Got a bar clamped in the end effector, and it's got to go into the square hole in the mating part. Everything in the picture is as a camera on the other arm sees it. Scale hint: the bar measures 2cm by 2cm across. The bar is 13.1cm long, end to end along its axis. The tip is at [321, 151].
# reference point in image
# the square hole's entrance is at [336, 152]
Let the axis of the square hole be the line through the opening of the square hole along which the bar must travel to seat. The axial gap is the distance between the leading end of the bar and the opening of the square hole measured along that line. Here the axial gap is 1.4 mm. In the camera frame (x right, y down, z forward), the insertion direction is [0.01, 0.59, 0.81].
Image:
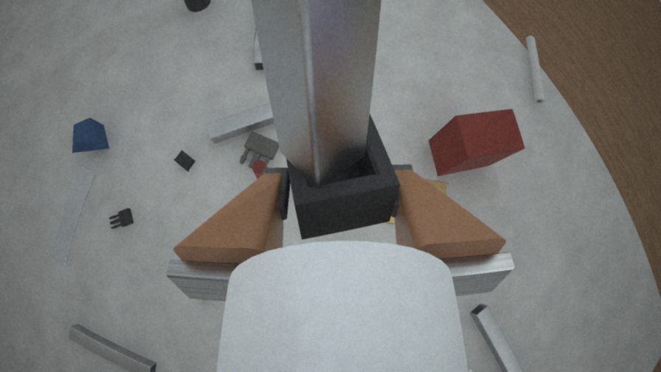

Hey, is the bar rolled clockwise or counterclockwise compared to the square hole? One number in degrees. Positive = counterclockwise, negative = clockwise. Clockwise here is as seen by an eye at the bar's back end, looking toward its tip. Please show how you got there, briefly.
Across its tip, its midline runs from [296, 168] to [345, 136]
Matched to the square hole, that would run from [290, 157] to [352, 146]
So it's rolled about 28° counterclockwise
=> 28
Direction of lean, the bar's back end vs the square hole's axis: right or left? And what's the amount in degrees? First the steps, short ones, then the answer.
Tip at [321, 151]
30 mm back along its center line: [318, 77]
If it were straight, that would be at [318, 74]
The difference has a component of 0.4 px right
At about 4.03 px/mm, that's 0.4 / 4.03 = 0.1 mm
Its back end leans asin(0.1 / 30) = 0° that way
=> 0°
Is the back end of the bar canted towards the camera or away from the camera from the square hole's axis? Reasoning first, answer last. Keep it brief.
Tip at [321, 151]
30 mm back along its center line: [318, 77]
If it were straight, that would be at [318, 74]
The difference has a component of 3.0 px towards the camera
At about 2.35 px/mm, that's 3.0 / 2.35 = 1.3 mm
Its back end leans asin(1.3 / 30) = 2° that way, so its tip points away from the camera
=> Towards
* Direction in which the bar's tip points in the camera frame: [0.01, 0.55, 0.83]
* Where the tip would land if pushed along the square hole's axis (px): [322, 154]
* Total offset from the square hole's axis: 4.7 mm
